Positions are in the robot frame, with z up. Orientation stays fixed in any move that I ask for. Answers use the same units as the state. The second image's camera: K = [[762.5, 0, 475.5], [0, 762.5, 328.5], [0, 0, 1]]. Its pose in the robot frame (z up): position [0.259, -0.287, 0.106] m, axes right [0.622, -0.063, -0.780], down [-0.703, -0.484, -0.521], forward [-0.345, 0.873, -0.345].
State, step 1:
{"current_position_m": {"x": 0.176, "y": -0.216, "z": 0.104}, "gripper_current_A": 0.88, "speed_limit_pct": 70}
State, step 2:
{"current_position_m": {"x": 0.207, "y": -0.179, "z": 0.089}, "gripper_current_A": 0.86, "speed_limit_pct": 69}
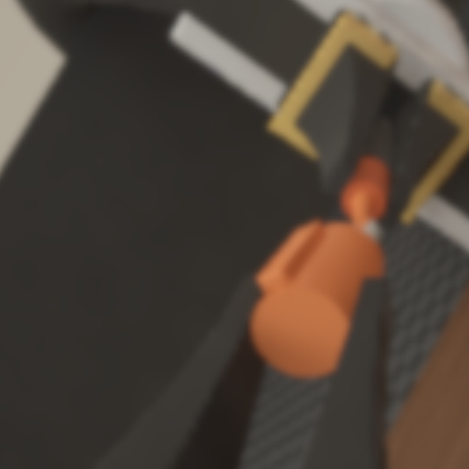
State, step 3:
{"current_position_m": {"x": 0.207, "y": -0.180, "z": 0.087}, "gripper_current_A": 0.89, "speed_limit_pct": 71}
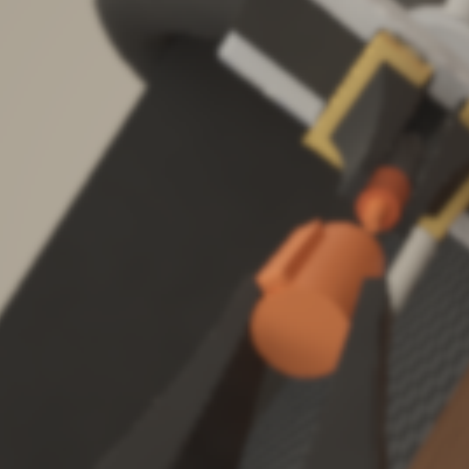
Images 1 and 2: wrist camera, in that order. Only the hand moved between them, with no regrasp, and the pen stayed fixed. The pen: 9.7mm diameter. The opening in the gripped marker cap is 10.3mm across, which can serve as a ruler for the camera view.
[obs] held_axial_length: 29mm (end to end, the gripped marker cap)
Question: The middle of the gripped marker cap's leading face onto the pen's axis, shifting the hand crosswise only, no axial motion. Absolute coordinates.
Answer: {"x": 0.208, "y": -0.180, "z": 0.086}
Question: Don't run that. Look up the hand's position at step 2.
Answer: {"x": 0.207, "y": -0.179, "z": 0.089}
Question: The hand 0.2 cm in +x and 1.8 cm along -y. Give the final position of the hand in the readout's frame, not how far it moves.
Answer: {"x": 0.209, "y": -0.198, "z": 0.087}
